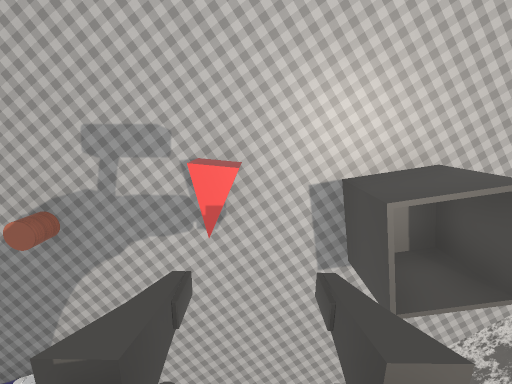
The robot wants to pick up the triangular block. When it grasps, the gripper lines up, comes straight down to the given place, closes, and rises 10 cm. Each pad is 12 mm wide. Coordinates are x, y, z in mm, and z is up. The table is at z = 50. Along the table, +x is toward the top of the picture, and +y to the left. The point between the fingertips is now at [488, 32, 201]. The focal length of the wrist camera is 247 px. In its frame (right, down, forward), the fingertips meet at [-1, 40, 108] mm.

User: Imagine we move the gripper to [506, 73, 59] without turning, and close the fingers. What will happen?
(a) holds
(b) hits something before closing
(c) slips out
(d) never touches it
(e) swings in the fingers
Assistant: a

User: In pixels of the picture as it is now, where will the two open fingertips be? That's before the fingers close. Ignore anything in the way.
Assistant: [185, 181] and [240, 182]

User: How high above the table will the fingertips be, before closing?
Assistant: 9 mm

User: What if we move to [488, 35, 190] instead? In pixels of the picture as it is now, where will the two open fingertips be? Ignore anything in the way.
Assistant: [191, 268] and [302, 269]
